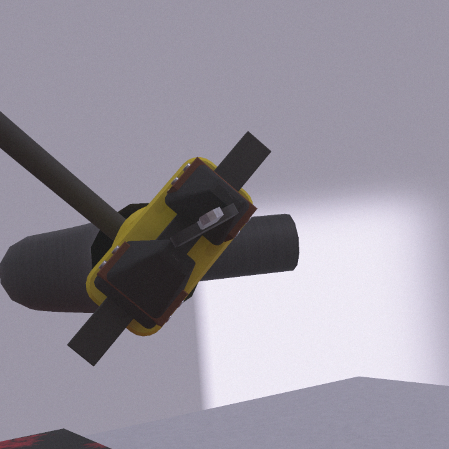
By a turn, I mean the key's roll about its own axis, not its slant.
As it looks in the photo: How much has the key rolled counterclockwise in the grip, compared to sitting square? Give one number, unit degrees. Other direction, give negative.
-21.8
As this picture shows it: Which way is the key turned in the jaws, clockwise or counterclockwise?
clockwise
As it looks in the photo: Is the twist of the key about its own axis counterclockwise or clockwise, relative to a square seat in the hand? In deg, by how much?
21.8 degrees clockwise
